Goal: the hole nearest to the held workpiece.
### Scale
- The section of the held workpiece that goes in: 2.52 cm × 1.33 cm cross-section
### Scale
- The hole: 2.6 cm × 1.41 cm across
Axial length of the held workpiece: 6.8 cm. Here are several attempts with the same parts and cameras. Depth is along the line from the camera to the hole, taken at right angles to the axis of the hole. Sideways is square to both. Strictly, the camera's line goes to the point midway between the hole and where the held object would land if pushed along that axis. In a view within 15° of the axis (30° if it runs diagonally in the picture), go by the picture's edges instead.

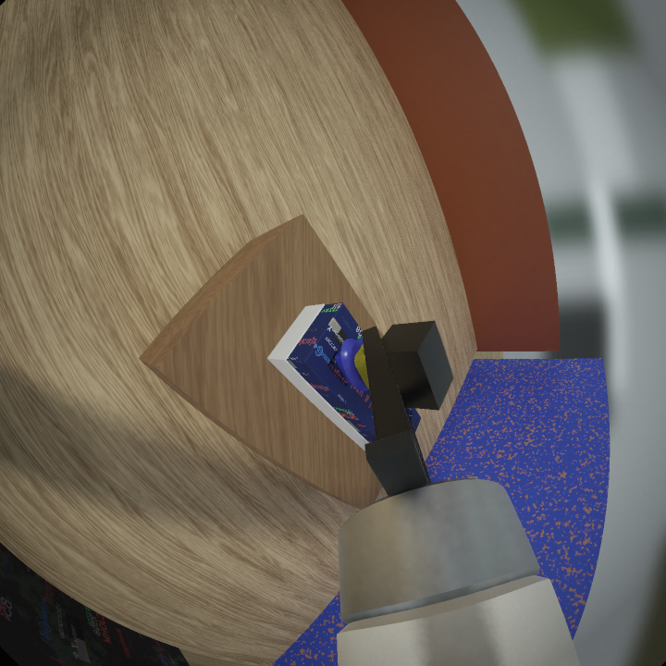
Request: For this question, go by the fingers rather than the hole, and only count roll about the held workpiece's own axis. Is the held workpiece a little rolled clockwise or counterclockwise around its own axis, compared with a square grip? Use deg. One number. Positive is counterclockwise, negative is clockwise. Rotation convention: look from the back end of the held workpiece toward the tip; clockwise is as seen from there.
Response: 0
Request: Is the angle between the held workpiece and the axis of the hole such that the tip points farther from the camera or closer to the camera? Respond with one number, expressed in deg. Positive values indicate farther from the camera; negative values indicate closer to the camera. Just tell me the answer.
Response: 1
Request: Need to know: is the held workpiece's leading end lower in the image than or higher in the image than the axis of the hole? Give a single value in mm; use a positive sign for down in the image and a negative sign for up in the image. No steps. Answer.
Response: -2.8
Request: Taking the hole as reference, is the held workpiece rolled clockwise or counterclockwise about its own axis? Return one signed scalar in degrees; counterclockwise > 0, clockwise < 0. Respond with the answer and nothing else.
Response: -12
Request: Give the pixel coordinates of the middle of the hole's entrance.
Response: (342, 369)
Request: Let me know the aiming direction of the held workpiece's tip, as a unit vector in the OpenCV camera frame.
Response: [-0.72, 0.08, 0.69]
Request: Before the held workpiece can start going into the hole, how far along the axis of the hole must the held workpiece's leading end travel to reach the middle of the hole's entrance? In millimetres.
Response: 6.7 mm

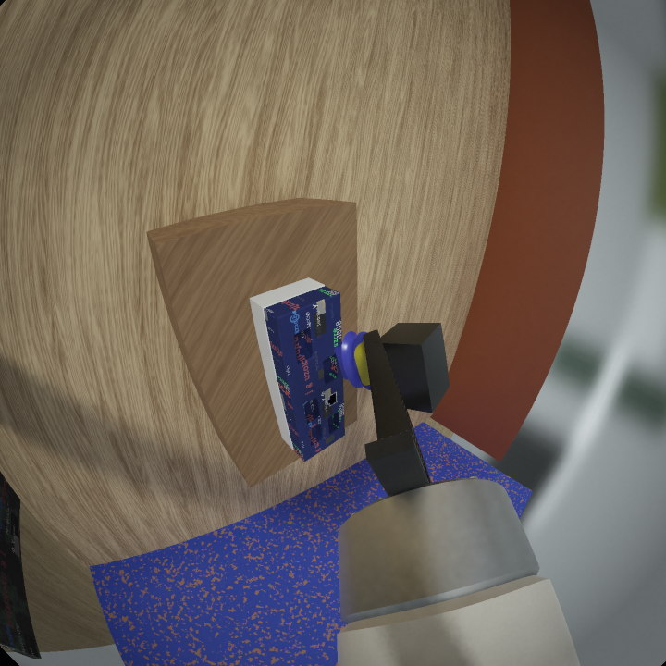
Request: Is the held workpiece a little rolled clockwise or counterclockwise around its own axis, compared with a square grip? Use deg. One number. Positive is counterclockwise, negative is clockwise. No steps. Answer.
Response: -10
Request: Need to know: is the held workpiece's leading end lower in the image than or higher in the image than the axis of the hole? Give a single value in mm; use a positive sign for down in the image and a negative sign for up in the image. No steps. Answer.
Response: -9.0
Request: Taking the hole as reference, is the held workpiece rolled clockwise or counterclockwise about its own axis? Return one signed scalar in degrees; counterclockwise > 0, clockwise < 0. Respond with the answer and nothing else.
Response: 0
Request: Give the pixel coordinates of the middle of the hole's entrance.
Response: (304, 346)
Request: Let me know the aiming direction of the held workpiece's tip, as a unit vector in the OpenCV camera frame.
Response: [-0.74, 0.00, 0.67]
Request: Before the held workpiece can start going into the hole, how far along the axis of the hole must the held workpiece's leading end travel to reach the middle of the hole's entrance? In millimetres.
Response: 30.6 mm

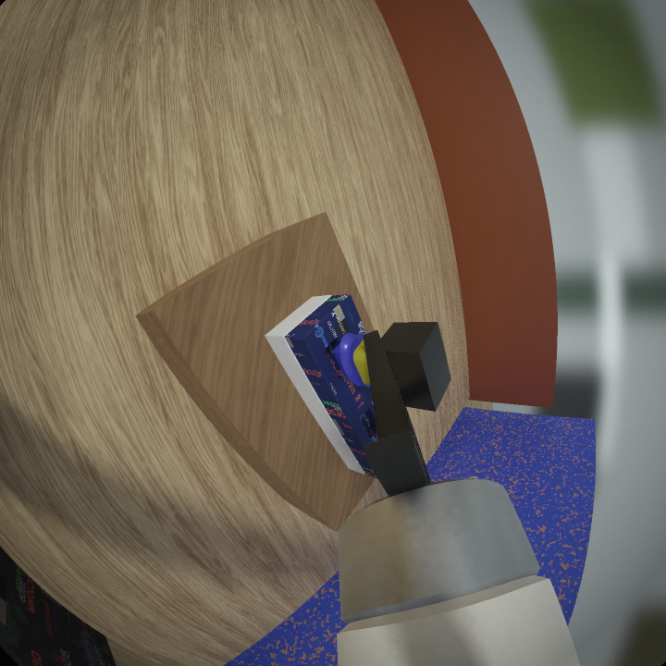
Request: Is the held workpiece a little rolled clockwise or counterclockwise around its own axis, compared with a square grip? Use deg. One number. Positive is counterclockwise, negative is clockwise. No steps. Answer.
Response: 0
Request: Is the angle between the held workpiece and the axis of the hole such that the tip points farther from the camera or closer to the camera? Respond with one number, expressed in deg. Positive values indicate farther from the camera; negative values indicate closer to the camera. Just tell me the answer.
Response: 0
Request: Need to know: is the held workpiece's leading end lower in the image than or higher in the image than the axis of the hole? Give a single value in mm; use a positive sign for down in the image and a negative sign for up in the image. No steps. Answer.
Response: 0.0
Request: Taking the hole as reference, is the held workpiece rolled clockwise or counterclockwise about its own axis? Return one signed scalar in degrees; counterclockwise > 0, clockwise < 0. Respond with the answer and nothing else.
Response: 0
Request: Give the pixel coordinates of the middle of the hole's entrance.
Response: (339, 358)
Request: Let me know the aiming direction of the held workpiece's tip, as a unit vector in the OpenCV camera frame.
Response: [-0.74, 0.00, 0.67]
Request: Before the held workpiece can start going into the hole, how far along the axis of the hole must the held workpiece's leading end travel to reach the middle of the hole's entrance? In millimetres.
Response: 5.0 mm

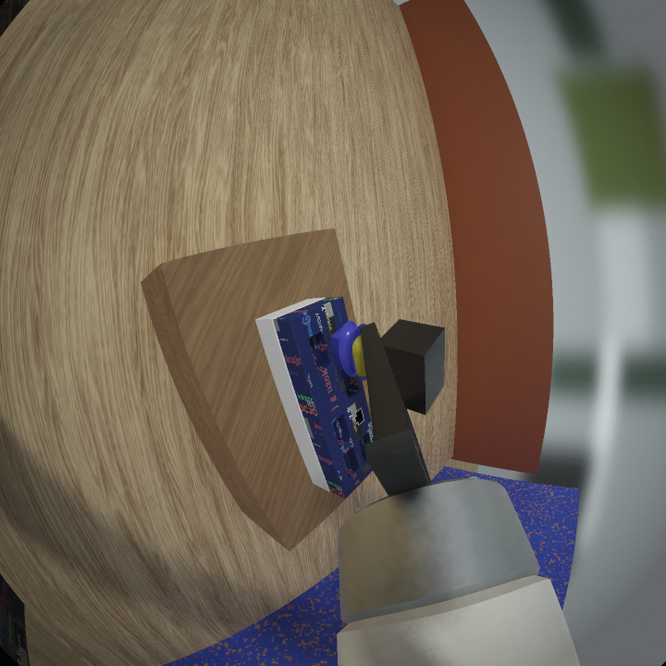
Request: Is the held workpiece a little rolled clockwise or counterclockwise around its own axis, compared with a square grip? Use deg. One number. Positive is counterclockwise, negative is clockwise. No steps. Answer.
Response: -5
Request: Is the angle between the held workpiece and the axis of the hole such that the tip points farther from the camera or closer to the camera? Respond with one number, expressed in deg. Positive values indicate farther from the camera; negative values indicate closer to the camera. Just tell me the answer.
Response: -5
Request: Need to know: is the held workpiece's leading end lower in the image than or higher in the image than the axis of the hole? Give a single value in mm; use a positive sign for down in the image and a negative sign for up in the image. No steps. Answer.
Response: -5.2
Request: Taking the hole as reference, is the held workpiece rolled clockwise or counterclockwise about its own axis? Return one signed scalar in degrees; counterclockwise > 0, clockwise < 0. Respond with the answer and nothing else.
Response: 10
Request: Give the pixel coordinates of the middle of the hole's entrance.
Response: (321, 352)
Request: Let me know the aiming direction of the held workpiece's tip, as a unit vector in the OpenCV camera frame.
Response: [-0.77, -0.18, 0.61]
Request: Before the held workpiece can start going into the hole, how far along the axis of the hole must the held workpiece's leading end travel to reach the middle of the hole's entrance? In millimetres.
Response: 17.2 mm

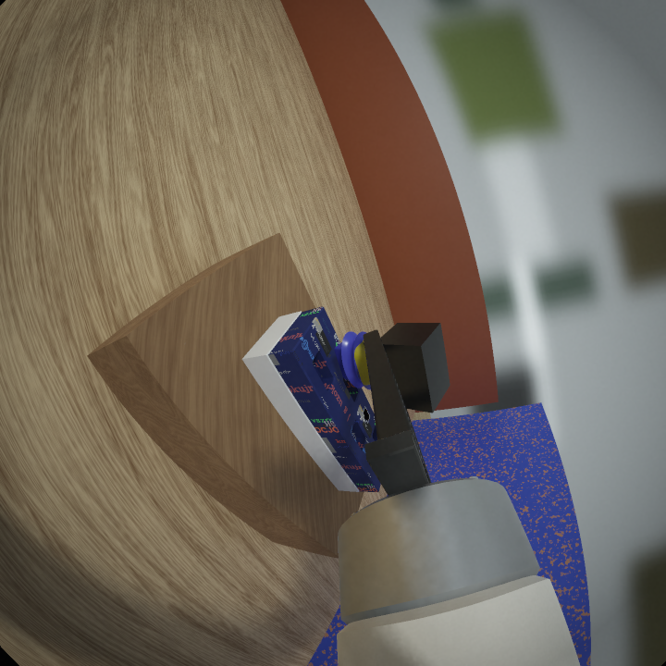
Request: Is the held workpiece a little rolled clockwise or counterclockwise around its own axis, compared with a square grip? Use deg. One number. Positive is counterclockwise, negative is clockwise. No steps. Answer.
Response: -9
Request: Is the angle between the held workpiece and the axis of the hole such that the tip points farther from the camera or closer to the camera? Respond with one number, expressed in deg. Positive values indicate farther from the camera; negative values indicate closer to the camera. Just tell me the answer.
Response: 16
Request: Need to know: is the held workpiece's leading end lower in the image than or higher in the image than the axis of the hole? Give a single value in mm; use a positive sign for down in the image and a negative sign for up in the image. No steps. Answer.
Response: -6.0
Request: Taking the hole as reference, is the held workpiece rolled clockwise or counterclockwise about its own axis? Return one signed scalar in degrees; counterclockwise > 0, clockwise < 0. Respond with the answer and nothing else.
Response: -9
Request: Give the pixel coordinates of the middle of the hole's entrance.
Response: (324, 371)
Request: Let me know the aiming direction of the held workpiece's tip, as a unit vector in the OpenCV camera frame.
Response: [-0.74, 0.00, 0.67]
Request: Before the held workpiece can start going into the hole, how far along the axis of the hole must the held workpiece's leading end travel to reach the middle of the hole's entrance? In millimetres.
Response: 11.9 mm

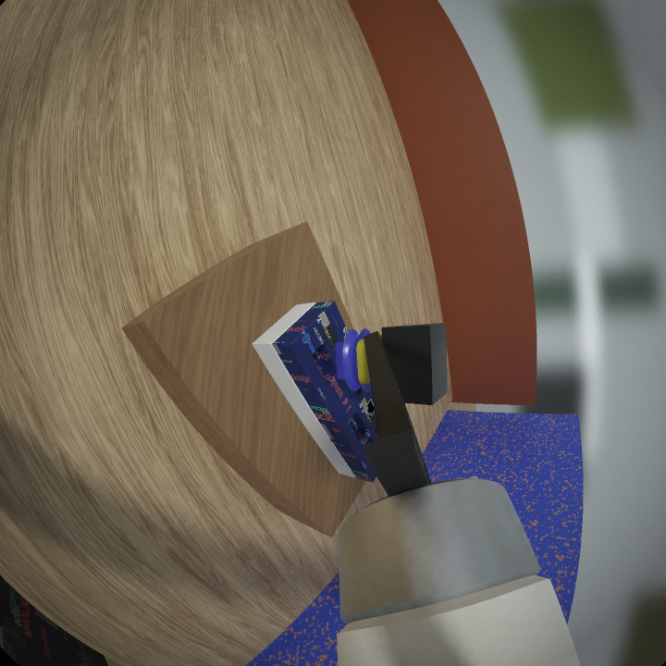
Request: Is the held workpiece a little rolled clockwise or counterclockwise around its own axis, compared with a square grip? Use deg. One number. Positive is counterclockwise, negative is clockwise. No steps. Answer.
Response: -31
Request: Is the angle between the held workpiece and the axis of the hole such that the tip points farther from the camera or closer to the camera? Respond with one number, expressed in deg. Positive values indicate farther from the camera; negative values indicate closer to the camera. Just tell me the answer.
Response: -1
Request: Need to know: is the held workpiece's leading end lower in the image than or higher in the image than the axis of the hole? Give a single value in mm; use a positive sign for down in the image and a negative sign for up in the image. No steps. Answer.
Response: -3.0
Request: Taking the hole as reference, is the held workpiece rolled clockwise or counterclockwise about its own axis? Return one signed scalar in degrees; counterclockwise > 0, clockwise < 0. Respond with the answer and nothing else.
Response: -31
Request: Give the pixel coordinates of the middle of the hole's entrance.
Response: (325, 363)
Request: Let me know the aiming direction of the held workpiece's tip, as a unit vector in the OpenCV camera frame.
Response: [-0.79, 0.05, 0.61]
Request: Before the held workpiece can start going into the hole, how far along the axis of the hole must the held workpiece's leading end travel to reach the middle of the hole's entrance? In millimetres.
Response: 15.4 mm

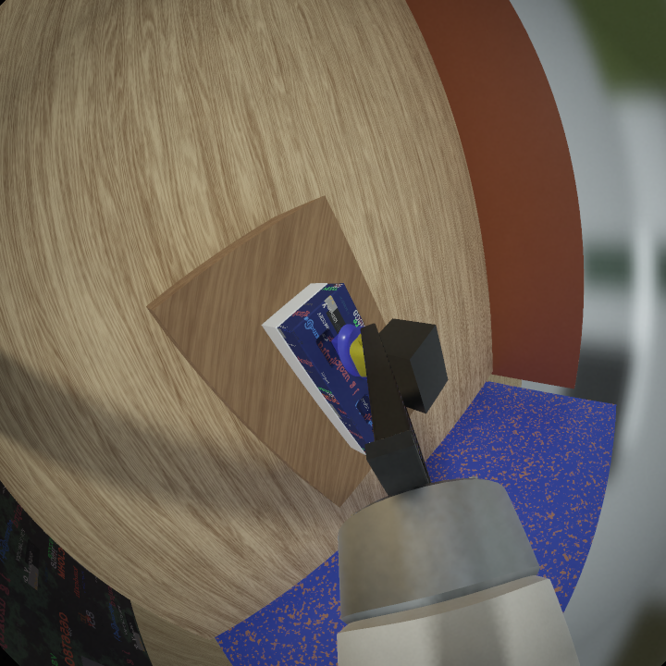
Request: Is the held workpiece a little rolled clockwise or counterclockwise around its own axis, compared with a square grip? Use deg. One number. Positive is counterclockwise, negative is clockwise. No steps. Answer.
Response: 3
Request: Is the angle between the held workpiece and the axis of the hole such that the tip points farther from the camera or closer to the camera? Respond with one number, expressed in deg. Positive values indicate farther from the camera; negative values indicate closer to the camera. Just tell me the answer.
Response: -2
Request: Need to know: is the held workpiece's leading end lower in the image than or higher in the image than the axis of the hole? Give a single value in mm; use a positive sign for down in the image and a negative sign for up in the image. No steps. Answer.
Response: -1.8
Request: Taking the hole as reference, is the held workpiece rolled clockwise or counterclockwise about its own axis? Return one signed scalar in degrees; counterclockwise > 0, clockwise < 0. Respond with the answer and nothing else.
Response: -2
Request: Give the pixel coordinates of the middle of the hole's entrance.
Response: (331, 348)
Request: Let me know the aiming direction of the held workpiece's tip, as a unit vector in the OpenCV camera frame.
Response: [-0.68, -0.13, 0.72]
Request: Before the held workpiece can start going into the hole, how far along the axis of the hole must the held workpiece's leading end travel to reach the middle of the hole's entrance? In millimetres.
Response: 11.7 mm

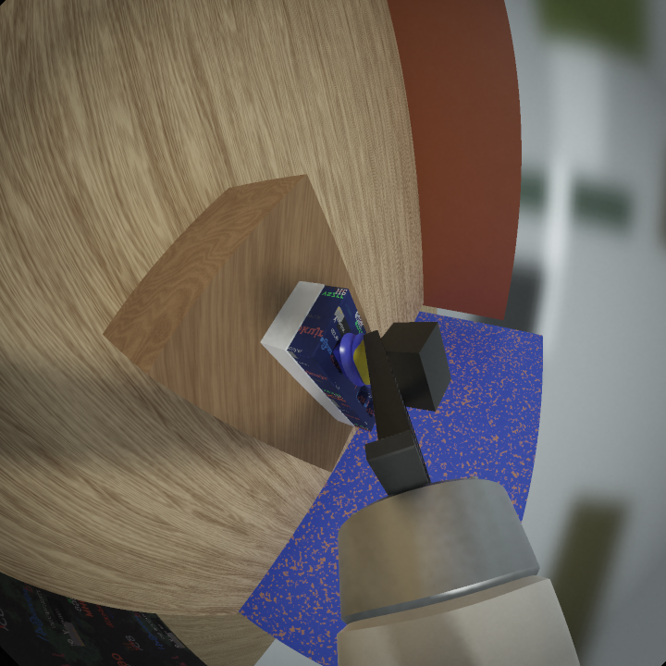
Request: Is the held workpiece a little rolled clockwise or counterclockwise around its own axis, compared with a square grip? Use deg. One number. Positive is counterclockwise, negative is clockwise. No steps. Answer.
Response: 0
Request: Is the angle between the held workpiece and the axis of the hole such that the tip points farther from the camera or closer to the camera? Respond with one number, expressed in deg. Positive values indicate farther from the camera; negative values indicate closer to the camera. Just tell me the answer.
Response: 16
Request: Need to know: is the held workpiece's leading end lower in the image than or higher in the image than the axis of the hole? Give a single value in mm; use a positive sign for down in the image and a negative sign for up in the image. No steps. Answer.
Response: 0.5
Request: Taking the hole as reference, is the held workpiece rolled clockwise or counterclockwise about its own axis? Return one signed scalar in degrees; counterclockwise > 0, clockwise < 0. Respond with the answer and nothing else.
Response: -19
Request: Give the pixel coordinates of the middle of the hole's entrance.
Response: (340, 357)
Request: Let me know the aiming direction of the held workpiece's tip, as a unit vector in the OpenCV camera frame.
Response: [-0.74, 0.00, 0.67]
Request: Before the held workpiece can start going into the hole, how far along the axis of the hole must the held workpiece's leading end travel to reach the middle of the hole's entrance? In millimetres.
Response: 4.2 mm
